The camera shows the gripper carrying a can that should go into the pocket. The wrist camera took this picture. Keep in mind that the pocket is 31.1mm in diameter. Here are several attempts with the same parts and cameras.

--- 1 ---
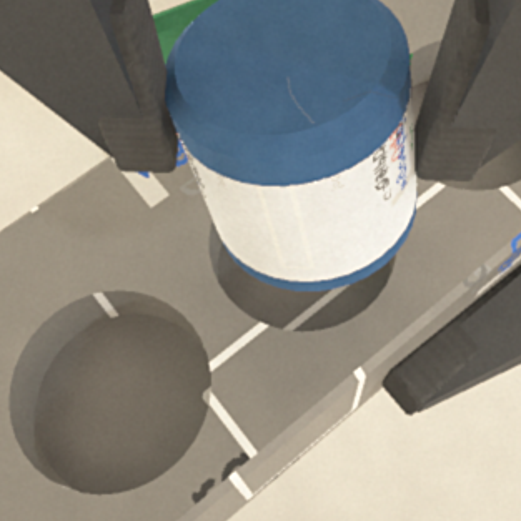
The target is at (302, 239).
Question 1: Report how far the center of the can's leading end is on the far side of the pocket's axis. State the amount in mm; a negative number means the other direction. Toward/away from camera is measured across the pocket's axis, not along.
-1

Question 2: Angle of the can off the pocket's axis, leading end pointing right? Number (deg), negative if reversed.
8
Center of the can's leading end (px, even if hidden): (317, 210)
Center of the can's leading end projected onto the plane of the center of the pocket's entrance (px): (316, 245)
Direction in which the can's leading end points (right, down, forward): [0.15, 0.57, 0.81]
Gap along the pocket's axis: 15 mm

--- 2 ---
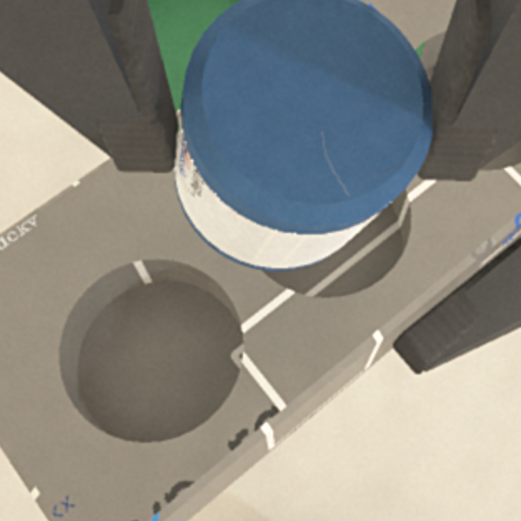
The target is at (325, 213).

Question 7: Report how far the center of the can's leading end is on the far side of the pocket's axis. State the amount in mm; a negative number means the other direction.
-4

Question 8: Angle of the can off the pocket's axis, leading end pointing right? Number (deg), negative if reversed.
-9
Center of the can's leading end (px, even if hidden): (272, 177)
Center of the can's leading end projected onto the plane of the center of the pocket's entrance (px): (274, 232)
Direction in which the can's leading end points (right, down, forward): [-0.16, 0.26, 0.95]
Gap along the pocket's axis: 25 mm

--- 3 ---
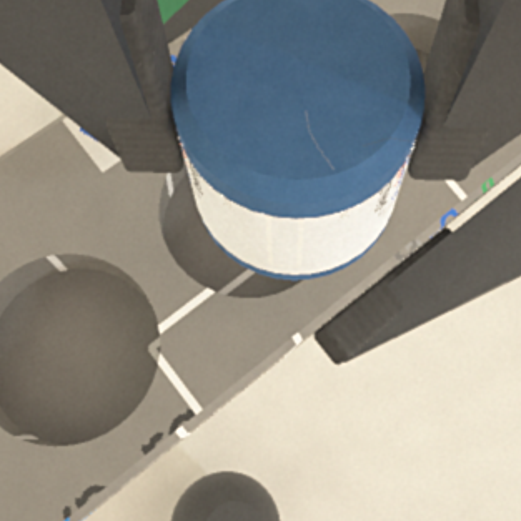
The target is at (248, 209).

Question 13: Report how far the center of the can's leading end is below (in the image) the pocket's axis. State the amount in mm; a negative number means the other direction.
2

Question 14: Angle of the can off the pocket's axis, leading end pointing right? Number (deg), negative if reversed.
5
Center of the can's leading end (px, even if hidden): (295, 189)
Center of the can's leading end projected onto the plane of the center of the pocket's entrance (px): (283, 223)
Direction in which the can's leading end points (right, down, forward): [-0.01, 0.38, 0.92]

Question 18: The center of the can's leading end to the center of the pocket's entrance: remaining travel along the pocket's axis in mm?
Can't tell exactly from nearly end-on: about 15 to 30 mm. A side view would help.

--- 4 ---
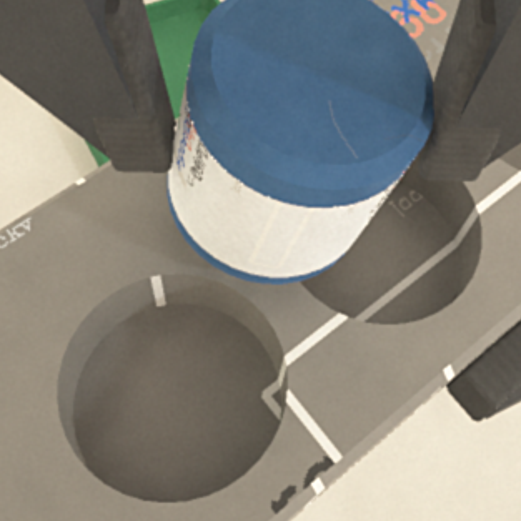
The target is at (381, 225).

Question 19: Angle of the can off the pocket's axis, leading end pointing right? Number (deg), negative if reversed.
-8
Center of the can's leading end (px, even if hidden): (264, 196)
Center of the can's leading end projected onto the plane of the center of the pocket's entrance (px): (263, 202)
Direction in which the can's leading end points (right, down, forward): [-0.22, 0.45, 0.87]
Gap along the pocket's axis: 2 mm

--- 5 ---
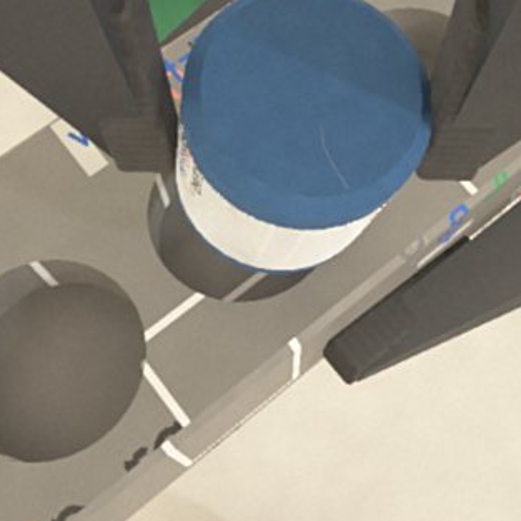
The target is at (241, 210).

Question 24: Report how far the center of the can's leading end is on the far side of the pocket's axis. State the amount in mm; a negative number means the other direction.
-1

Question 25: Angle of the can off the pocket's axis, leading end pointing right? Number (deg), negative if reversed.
-8
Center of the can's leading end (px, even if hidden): (274, 180)
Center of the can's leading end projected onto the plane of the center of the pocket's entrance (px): (275, 210)
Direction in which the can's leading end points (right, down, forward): [-0.15, 0.29, 0.94]
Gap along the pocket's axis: 12 mm

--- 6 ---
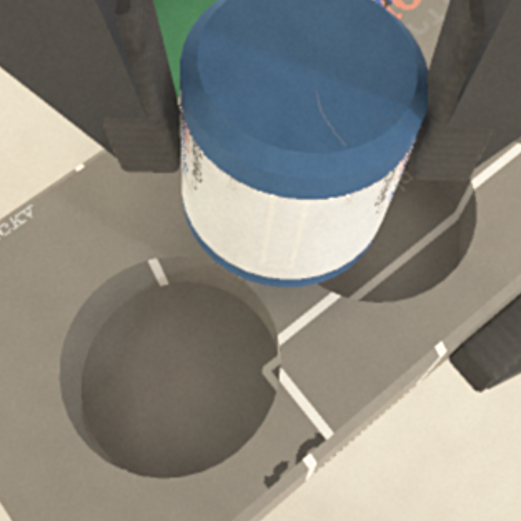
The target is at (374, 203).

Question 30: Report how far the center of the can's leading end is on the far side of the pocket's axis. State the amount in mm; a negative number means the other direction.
-3

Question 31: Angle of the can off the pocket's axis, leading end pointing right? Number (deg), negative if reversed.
-4
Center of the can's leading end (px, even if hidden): (282, 201)
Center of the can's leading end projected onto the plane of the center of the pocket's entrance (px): (282, 207)
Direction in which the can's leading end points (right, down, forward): [-0.10, 0.50, 0.86]
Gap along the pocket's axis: 2 mm

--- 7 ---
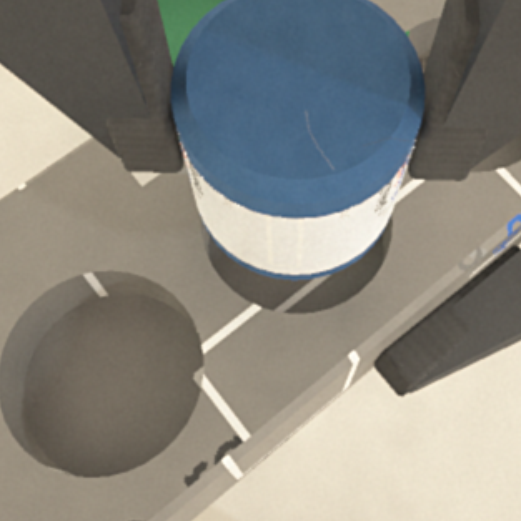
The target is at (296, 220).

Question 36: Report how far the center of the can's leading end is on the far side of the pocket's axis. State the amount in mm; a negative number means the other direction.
1

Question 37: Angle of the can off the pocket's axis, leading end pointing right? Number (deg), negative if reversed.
0
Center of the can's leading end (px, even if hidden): (295, 189)
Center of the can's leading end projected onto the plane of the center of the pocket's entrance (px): (294, 216)
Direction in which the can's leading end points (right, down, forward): [-0.01, 0.38, 0.92]
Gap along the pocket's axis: 11 mm
